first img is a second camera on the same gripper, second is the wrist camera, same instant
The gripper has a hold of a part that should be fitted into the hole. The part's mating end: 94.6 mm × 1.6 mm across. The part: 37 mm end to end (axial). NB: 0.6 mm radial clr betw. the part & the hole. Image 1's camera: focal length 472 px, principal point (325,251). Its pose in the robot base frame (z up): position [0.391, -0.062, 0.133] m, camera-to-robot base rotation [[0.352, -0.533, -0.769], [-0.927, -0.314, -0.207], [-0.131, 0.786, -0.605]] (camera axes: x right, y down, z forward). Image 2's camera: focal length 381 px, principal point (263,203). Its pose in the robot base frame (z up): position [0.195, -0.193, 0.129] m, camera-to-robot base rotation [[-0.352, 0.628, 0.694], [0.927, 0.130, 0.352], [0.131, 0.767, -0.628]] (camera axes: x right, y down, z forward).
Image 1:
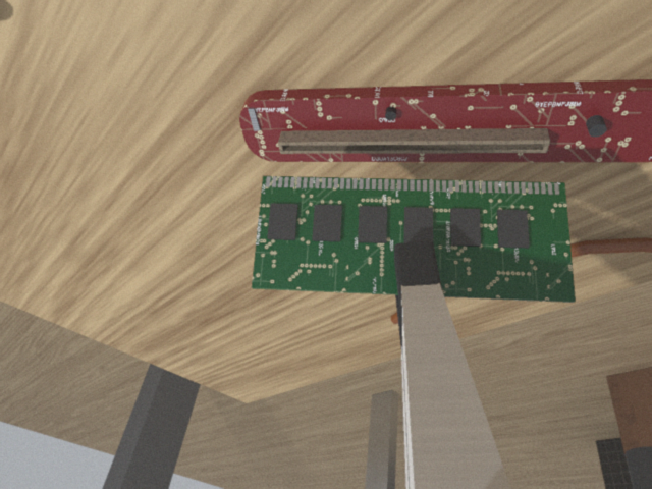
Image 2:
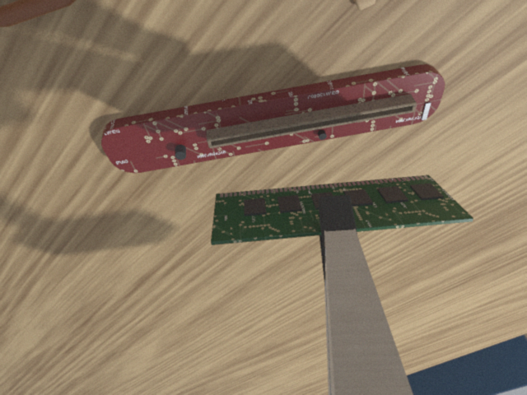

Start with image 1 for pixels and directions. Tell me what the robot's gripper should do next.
Tilt the part's back end 22 degrees closer to the camera, pivoting on its leading end. Twist it 5 degrees counterclockwise, as seen from its back end. Move the part 1.1 mm left and 10.4 mm farther from the camera. Then push it straight in.

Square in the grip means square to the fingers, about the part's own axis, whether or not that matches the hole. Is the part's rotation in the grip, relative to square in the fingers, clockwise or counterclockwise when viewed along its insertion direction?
Clockwise
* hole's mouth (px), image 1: (407,147)
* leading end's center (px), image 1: (409,179)
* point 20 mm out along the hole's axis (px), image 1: (405,185)
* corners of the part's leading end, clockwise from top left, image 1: (270,175), (556,182), (554,184), (270,177)
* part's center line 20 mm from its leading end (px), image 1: (409,239)
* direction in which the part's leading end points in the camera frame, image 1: [0.06, -0.96, 0.28]
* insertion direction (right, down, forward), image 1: [0.13, -0.79, 0.60]
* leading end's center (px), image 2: (322,185)
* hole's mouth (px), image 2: (311,126)
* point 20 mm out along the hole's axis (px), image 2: (321,155)
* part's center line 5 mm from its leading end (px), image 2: (324,190)
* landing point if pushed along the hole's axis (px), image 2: (309,143)
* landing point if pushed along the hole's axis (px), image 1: (411,124)

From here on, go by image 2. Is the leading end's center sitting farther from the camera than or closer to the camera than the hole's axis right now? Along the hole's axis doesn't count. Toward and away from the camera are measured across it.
farther

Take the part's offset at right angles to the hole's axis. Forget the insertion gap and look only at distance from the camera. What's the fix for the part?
Move it toward the camera.
